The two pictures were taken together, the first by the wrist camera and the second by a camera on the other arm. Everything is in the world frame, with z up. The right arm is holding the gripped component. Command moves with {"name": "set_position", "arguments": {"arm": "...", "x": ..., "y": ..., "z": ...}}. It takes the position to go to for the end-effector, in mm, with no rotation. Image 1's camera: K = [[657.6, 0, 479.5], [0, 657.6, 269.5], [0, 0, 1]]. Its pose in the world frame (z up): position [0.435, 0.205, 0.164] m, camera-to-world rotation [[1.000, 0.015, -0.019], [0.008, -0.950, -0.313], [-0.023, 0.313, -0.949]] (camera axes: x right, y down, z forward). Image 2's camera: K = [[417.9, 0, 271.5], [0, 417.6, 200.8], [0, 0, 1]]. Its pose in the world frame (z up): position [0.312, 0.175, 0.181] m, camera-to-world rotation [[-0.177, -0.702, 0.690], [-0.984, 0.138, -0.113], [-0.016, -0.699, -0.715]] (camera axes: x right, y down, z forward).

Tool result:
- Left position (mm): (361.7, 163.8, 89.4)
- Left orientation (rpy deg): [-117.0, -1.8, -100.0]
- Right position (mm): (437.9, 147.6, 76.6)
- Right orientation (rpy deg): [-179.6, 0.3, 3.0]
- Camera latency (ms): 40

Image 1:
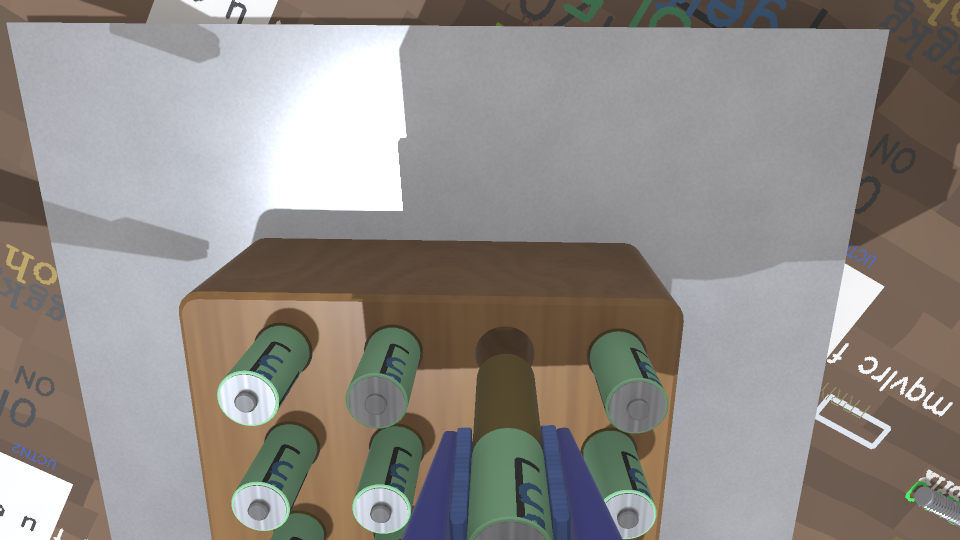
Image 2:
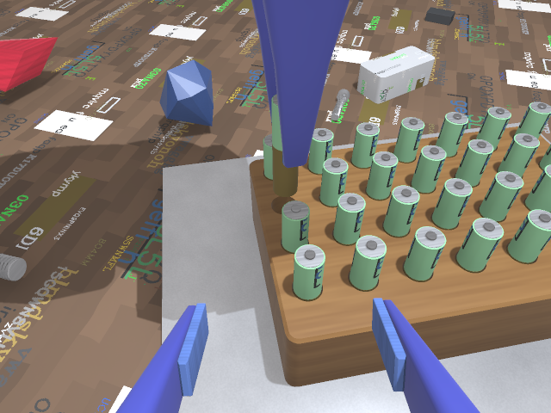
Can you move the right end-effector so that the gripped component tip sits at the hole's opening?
{"name": "set_position", "arguments": {"arm": "right", "x": 437.9, "y": 148.0, "z": 67.0}}
